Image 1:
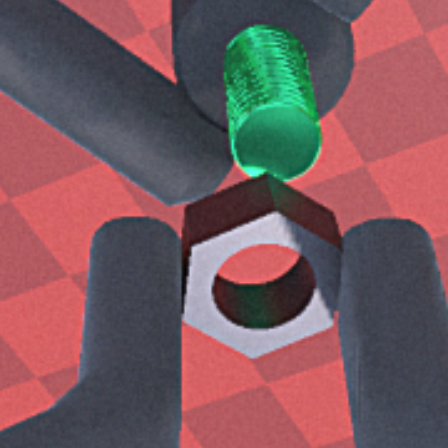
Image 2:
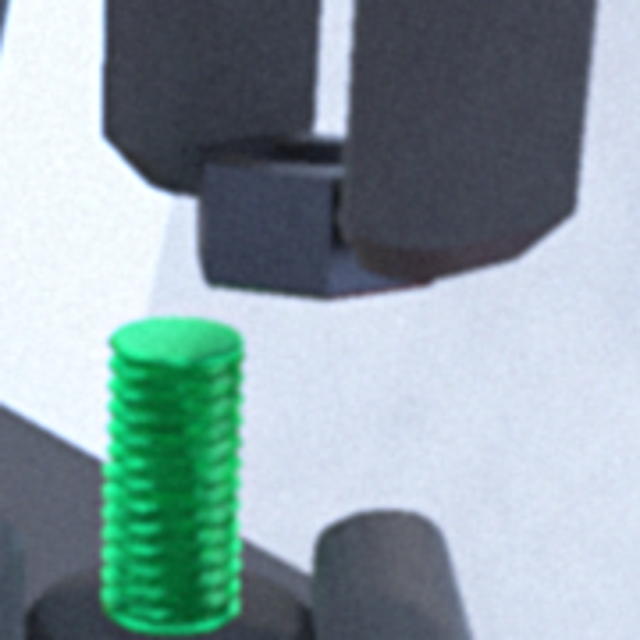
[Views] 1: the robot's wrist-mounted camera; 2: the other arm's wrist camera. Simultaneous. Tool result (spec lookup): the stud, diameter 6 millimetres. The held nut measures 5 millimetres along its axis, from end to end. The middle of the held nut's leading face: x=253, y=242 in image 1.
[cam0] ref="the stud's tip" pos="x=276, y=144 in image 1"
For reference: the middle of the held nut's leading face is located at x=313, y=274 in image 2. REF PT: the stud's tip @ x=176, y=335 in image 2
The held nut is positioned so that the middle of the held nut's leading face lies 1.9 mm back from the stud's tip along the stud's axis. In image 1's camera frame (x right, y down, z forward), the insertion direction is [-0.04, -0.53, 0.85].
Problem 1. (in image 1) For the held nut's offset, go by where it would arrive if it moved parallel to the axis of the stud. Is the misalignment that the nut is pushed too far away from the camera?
Yes

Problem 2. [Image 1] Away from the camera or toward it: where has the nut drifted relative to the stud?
Away from it

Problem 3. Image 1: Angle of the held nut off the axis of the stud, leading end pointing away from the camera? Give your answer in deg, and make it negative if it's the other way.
-3
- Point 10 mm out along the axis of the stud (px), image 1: x=288, y=223
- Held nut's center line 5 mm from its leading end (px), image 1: x=263, y=286
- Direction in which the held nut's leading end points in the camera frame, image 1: [-0.10, -0.56, 0.82]
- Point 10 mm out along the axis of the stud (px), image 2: x=182, y=94
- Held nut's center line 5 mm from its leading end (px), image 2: x=317, y=155
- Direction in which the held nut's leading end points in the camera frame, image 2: [0.00, 0.94, 0.35]
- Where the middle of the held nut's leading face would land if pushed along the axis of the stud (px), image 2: x=311, y=317
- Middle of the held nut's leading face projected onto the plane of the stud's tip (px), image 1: x=252, y=228

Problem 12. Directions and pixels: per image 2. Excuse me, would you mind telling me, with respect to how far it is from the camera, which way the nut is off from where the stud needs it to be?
Too far from the camera
